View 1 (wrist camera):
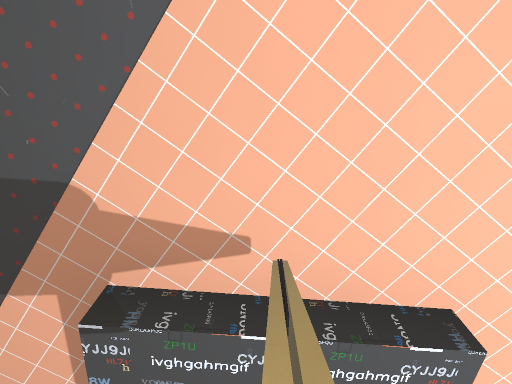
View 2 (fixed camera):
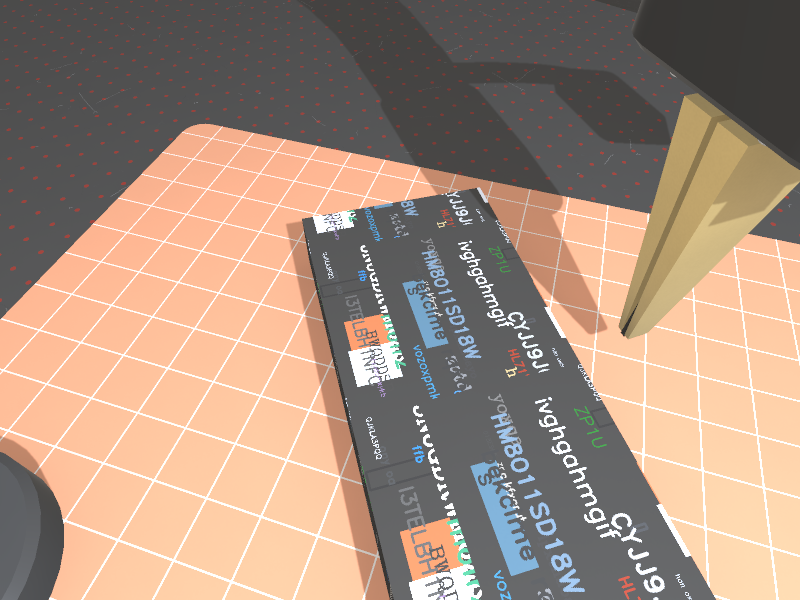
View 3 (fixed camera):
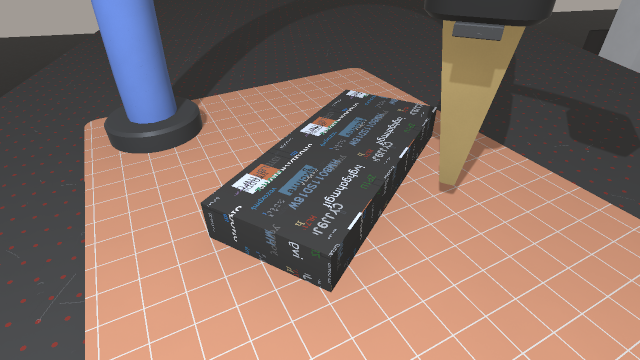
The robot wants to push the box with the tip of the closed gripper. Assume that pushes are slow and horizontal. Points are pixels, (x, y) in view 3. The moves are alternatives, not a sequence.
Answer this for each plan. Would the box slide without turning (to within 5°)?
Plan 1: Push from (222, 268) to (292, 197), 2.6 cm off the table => Yes.
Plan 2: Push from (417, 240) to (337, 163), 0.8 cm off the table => Yes.
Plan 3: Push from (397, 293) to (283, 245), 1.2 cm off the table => No.
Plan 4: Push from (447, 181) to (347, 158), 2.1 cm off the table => Yes.
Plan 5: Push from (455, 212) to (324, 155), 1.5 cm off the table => Yes.
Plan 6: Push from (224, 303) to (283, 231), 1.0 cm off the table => Yes.
